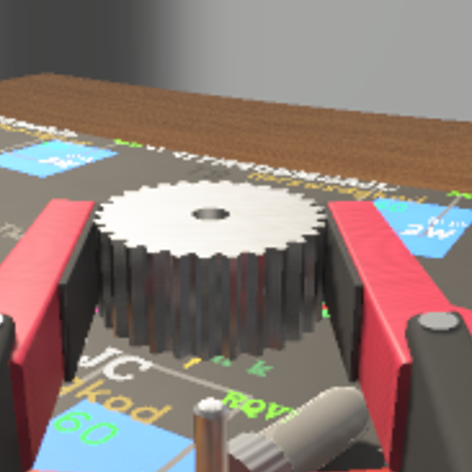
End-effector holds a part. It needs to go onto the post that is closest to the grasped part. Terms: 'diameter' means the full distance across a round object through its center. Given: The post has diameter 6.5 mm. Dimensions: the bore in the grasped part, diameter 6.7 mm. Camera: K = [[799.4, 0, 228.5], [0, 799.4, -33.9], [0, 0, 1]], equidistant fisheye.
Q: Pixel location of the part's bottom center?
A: [210, 307]

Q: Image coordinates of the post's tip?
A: [211, 405]

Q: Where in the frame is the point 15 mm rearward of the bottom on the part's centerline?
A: [210, 228]

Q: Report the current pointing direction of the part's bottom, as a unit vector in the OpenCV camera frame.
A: [0.00, 1.00, 0.03]

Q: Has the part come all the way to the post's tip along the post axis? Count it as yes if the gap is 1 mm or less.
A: no

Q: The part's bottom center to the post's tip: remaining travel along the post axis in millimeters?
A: 21 mm

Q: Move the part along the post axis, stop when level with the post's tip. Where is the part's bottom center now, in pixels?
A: [211, 405]

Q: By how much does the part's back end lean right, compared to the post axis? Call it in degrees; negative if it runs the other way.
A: 0

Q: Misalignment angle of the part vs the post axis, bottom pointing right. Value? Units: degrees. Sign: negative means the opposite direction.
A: 0

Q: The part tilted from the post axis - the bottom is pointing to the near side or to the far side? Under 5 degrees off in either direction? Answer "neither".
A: neither
